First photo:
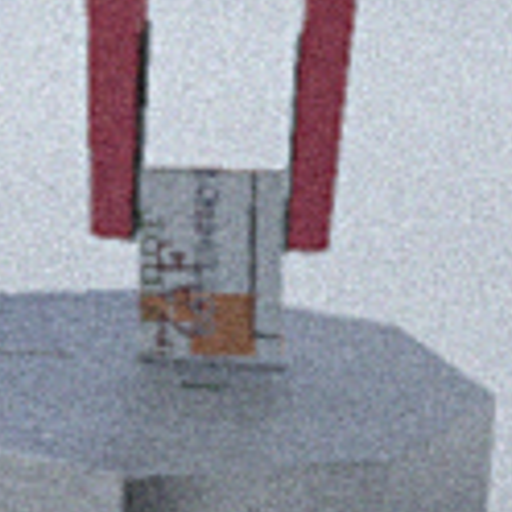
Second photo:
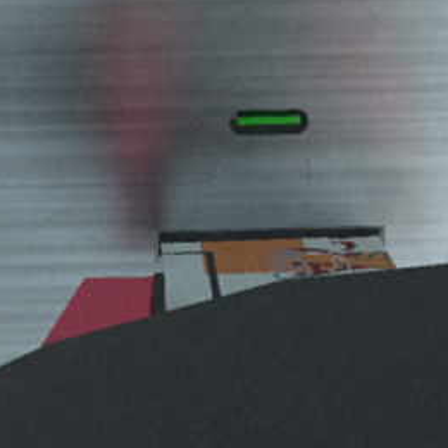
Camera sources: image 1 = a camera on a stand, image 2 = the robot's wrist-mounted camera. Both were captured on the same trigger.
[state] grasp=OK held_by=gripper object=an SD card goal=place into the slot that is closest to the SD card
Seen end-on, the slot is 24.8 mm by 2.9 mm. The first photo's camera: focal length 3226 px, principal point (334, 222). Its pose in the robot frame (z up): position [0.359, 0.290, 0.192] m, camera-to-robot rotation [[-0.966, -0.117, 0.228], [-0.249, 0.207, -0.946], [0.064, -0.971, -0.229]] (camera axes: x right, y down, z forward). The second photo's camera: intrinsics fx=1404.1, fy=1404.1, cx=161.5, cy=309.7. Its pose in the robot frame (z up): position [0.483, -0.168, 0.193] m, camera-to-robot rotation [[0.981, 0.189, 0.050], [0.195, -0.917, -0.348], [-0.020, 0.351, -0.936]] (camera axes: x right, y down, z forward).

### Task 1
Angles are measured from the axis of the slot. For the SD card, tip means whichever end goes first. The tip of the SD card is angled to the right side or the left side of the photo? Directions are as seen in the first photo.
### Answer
It is angled to the right side.
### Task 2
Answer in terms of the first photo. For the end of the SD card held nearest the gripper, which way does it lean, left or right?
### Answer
left
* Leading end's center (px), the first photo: (210, 354)
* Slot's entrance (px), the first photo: (209, 363)
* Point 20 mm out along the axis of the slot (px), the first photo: (216, 248)
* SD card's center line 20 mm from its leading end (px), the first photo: (211, 239)
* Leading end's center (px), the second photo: (270, 248)
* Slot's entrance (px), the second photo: (269, 244)
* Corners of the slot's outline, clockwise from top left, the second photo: (157, 233), (381, 229), (380, 254), (158, 258)
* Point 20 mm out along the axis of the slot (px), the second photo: (279, 306)
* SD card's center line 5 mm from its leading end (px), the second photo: (274, 262)
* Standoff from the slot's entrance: 1.5 mm
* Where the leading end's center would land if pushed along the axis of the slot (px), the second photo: (269, 244)
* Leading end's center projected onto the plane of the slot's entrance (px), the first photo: (209, 363)
